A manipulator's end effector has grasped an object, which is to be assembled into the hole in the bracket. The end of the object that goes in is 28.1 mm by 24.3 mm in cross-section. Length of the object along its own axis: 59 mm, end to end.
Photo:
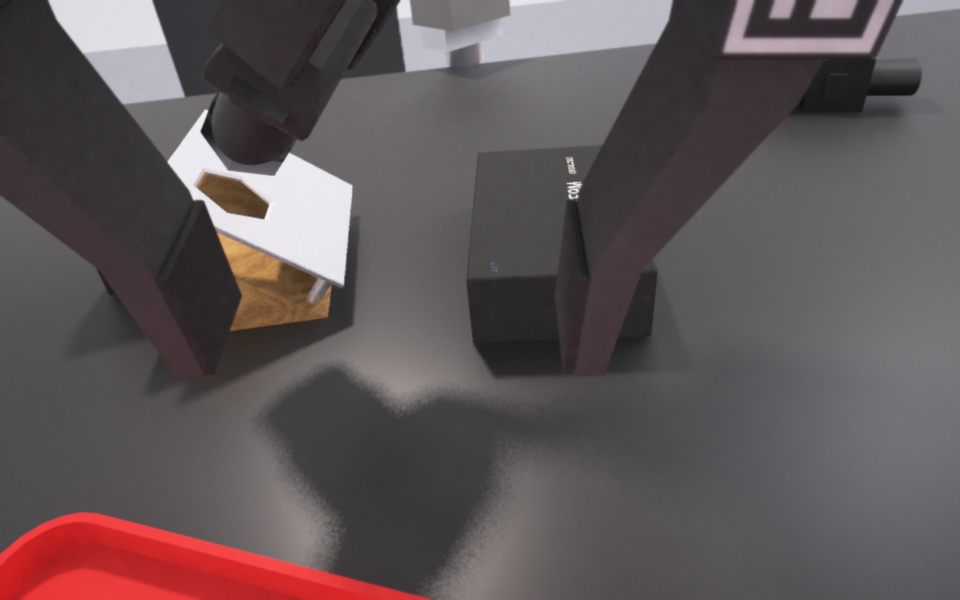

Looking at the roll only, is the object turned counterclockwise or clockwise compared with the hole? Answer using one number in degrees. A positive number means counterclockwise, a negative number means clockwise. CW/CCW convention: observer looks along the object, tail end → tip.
-4
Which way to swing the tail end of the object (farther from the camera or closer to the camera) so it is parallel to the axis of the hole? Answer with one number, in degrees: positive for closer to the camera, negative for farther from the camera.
-30
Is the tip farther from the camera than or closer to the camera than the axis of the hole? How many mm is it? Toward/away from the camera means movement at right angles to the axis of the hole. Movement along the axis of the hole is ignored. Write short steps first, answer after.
Tip at [246, 141], hole at [235, 193]
Gap along the axis ≈ 28.5 mm
Pushed straight in, it lands at [212, 212]
Its miss has a component of 26.4 px closer to the camera
Scale that way ≈ 1.39 px/mm
Offset = 26.4 / 1.39 = 19.0 mm
=> closer, 19.0 mm
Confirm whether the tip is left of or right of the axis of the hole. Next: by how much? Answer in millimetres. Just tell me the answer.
left, 4.0 mm
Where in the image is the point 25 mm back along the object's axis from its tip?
[271, 93]
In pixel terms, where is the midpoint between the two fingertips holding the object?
[293, 52]
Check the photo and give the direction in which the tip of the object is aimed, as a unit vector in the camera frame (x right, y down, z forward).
[-0.56, 0.35, 0.75]
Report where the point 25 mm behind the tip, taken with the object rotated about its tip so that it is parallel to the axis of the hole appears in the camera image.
[280, 71]
